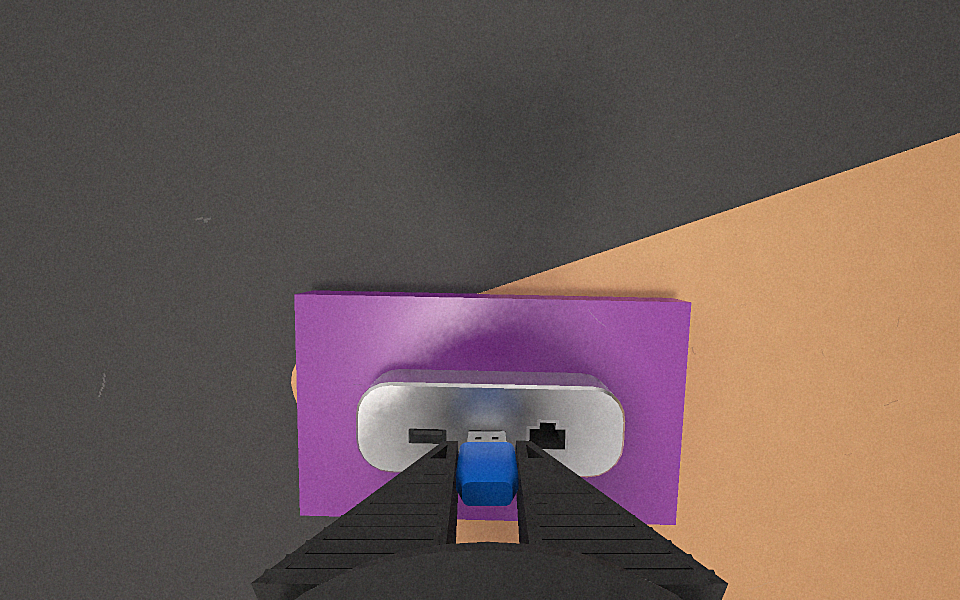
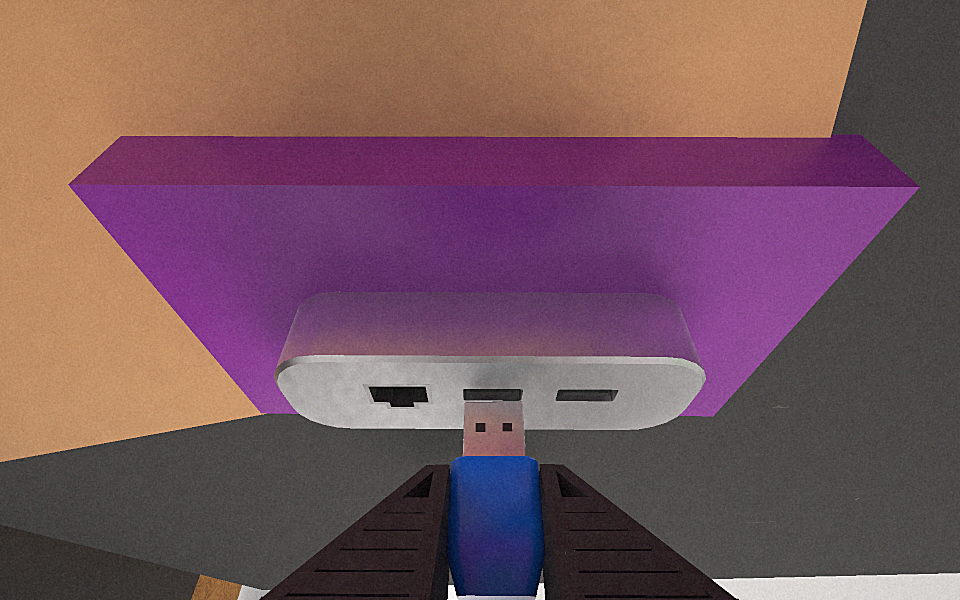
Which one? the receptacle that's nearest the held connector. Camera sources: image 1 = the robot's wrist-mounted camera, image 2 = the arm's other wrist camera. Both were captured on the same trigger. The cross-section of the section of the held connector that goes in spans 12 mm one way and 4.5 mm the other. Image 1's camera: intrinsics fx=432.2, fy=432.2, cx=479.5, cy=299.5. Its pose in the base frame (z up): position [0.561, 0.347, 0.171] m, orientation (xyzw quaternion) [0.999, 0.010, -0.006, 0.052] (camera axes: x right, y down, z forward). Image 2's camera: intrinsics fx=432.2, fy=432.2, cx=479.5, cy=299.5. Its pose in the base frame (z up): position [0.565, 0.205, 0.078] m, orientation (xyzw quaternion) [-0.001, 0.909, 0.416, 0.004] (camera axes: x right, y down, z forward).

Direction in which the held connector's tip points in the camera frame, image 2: [0.01, -0.76, 0.65]
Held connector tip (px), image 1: (486, 437)
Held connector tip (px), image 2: (493, 406)
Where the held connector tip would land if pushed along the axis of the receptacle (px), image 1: (486, 434)
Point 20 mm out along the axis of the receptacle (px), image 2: (493, 494)
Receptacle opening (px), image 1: (487, 437)
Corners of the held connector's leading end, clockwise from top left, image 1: (468, 431), (505, 430), (505, 444), (468, 444)
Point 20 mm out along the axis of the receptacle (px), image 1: (487, 467)
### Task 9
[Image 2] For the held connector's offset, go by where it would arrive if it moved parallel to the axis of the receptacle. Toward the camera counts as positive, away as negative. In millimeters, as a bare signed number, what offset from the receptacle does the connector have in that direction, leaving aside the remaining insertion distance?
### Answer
-1.0
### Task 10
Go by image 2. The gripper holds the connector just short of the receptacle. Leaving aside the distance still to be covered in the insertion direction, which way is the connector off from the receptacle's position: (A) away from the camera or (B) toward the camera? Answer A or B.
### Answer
A
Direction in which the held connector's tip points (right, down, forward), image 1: [0.01, -0.10, 0.99]
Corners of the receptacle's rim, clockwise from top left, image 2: (462, 388), (523, 389), (521, 400), (463, 400)
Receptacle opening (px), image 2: (492, 394)
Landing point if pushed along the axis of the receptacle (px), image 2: (493, 397)
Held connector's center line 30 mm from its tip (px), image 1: (487, 486)
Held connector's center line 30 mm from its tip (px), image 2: (495, 573)
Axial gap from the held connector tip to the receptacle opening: 2.1 mm
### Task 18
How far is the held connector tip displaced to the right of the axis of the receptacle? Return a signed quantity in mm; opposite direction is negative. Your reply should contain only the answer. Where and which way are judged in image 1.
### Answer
-0.2
